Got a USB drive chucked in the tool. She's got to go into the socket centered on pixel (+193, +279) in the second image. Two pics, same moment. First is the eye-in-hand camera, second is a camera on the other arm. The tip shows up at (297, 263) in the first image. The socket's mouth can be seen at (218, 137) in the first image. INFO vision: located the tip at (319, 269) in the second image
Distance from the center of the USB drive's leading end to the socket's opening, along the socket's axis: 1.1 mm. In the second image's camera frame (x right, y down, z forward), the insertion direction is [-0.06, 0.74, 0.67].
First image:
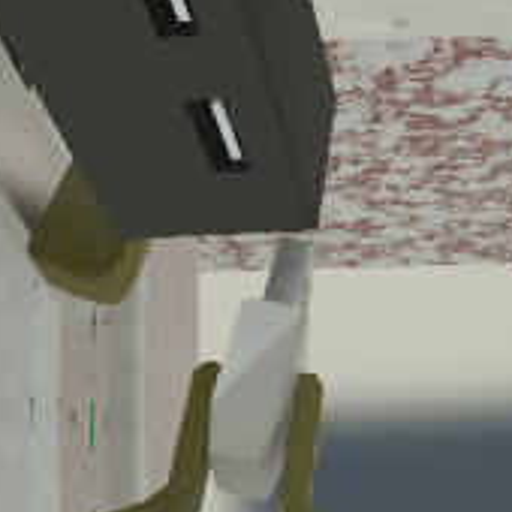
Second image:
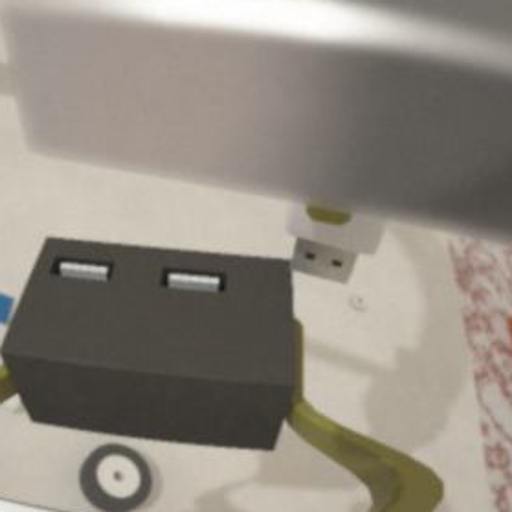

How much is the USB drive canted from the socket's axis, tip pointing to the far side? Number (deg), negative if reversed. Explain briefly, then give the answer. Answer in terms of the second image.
If it were straight, the USB drive would be seen about 46° from end-on
It's seen about 40° from end-on
Its tail end leans 46 - 40 = 6° to the near side, so its tip points to the far side
Answer: +6
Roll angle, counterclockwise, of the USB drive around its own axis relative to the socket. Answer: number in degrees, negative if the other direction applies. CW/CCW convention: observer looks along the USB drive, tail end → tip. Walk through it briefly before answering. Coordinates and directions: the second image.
Across its tip, its midline runs from (290, 261) to (348, 277)
Matched to the socket, that would run from (290, 267) to (348, 272)
So it's rolled about 13° clockwise
Answer: -13
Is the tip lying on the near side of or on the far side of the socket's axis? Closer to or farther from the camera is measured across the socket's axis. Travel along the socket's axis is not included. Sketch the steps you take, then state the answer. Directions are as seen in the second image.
The second image: tip at (319, 269), socket at (193, 279)
The first image: tip at (297, 263), socket at (218, 137)
Let g be the gap along the axis, d the offset away from the second image's camera, and s the offset to the right in the second image
s ≈ 24.2 mm
In the second image it looks 2.6 mm out along the axis: 0.68 g + 0.72 d - 0.13 s = 2.6
In the first image it looks 14.5 mm out along the axis: 0.73 g - 0.25 d + 0.64 s = 14.5
Solving: g = 1.0 mm, d = 7.0 mm
Answer: Far side
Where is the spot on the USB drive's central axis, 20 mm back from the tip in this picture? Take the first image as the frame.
(263, 386)
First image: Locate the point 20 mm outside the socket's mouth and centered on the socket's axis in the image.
(185, 266)
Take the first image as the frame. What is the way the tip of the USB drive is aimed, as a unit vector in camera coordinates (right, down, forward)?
[0.18, -0.78, 0.60]
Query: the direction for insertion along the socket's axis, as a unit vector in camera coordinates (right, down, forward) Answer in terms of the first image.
[0.08, -0.78, 0.62]
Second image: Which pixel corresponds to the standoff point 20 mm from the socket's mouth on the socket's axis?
(196, 197)
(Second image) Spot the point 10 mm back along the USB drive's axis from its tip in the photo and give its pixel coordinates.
(330, 236)
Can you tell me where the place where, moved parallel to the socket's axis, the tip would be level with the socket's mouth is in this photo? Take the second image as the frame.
(318, 273)
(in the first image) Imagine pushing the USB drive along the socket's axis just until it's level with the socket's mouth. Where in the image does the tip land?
(298, 257)
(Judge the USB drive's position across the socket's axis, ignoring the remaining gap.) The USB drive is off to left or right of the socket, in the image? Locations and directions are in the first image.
Right
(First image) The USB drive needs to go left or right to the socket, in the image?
Left
